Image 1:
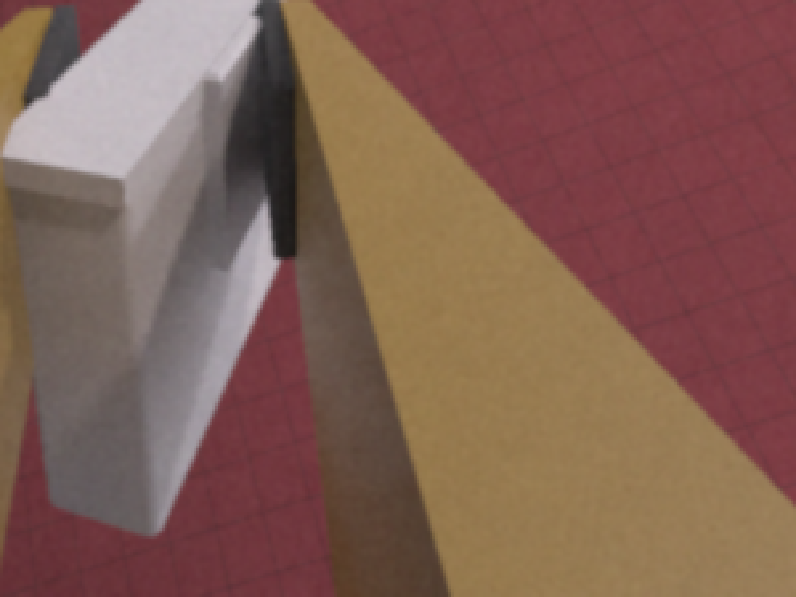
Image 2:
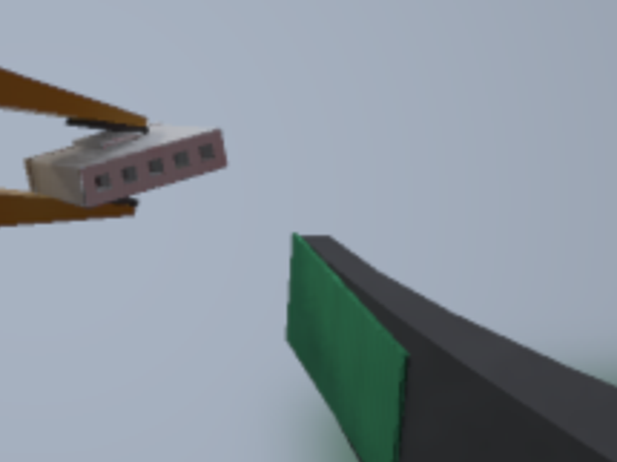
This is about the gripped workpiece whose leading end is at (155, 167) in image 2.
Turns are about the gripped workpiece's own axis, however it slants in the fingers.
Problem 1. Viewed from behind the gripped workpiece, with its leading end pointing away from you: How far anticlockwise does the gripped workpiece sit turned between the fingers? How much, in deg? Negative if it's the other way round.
-21
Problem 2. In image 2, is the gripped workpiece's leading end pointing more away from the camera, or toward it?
Toward
